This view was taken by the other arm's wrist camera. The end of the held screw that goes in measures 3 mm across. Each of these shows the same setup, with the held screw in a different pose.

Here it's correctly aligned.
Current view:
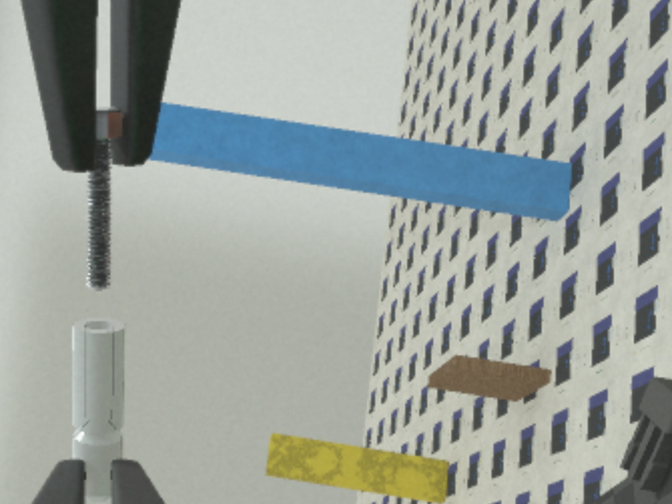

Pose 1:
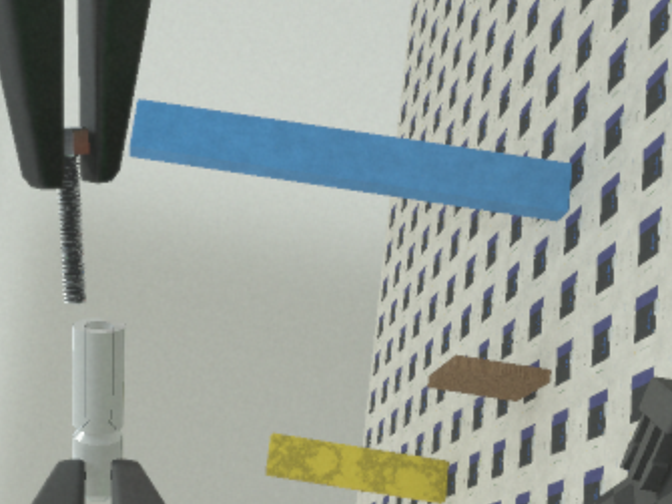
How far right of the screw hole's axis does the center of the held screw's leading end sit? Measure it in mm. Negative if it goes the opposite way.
-3
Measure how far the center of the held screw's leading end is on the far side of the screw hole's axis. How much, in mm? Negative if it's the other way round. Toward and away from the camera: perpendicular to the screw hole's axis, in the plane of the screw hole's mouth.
1
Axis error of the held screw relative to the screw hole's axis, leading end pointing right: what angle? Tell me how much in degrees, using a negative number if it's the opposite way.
2.8
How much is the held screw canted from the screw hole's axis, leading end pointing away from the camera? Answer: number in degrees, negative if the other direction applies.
-3.3
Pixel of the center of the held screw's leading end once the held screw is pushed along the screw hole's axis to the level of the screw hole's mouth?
(75,322)

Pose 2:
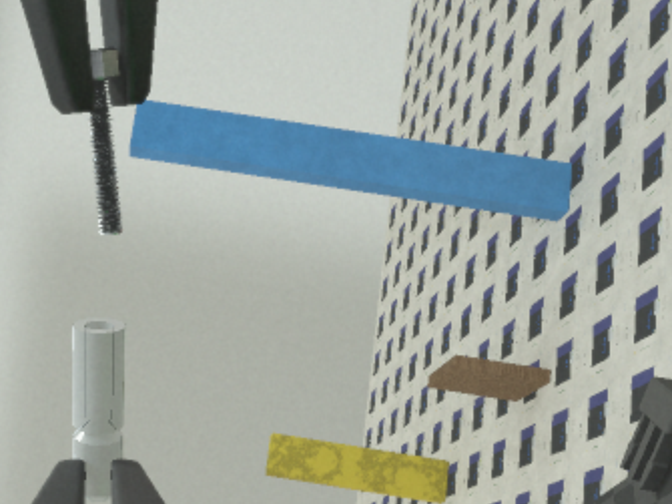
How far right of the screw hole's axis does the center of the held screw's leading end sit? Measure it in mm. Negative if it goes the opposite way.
1
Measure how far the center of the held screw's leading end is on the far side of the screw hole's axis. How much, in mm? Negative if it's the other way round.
1
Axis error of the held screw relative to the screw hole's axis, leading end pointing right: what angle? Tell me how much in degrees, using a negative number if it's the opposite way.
6.2
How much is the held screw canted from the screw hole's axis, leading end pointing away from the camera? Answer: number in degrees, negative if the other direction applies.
-2.1
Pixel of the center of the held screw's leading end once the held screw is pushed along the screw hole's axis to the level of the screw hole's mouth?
(110,321)

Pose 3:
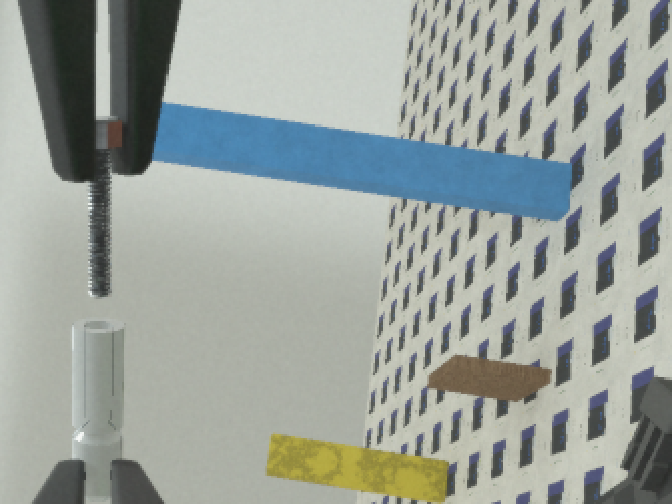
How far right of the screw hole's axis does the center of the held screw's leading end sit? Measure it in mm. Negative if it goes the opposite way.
0
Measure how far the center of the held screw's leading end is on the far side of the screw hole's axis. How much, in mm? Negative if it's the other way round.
0
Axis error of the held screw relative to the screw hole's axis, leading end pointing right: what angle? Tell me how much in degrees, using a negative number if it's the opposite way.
0.6
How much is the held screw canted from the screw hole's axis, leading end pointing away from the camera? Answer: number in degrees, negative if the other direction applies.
0.1
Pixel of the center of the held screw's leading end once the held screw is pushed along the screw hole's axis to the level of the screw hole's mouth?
(100,324)

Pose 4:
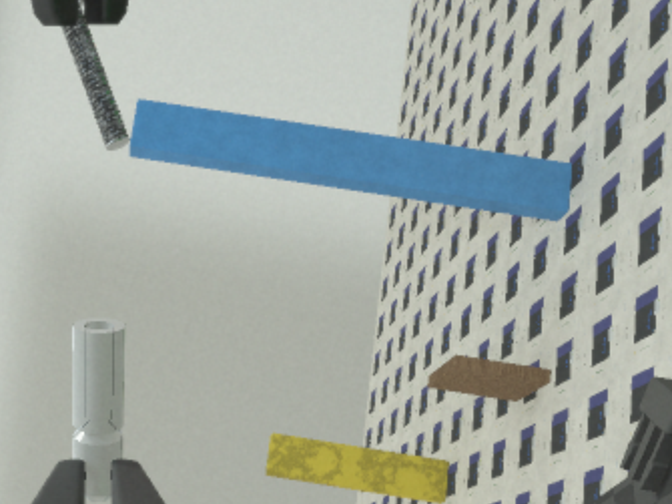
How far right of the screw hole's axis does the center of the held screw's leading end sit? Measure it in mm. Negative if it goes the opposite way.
2
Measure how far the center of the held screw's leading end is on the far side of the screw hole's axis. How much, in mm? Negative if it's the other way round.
-3
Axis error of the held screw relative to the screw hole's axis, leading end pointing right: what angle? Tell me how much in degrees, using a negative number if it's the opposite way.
20.1
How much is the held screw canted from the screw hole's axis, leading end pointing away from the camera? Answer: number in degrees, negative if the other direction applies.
-27.8
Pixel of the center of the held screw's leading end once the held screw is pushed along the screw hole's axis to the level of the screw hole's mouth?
(116,332)

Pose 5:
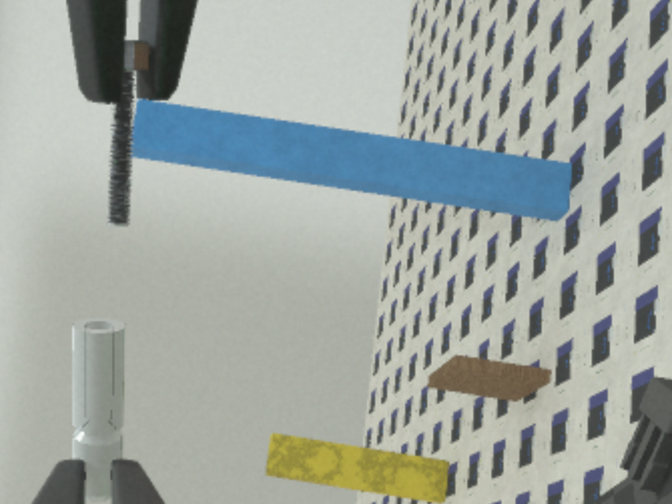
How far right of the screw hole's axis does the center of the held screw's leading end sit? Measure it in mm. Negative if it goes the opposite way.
2
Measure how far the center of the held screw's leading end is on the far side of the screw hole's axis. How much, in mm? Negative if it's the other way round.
3
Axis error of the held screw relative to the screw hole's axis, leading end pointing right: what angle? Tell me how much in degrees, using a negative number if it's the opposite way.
-1.8
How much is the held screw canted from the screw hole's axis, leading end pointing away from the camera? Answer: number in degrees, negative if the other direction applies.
-1.8
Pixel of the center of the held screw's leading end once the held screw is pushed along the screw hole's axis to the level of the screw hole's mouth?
(117,319)
